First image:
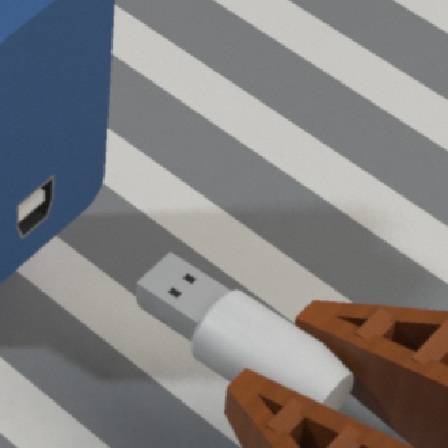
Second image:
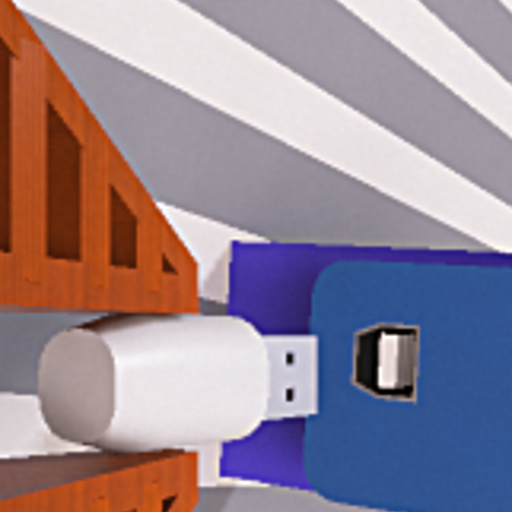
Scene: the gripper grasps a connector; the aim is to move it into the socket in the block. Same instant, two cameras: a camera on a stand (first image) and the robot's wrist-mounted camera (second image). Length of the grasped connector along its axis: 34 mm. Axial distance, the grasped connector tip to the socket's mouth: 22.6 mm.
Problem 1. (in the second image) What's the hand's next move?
Tilt the connector's rear end 2.1° down in the image, pivoting on its tip. Roll it 4.4° clockwise, as seen from its rear end. Shift the connector 1.3 mm towards the camera. Then guide it straight in.
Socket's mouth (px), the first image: (35, 209)
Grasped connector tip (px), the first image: (151, 281)
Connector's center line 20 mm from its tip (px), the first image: (257, 350)
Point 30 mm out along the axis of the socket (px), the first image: (190, 300)
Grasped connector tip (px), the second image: (287, 374)
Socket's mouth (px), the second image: (385, 361)
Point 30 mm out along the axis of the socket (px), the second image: (262, 376)
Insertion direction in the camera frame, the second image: [0.52, -0.03, 0.86]
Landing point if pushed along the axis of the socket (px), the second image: (375, 363)
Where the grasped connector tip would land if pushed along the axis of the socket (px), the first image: (36, 213)

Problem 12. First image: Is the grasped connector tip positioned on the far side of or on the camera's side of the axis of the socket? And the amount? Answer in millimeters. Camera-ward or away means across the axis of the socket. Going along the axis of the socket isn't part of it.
1.2 mm to the far side

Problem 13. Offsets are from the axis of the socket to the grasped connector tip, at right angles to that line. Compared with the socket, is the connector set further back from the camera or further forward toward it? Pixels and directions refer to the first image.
Further back
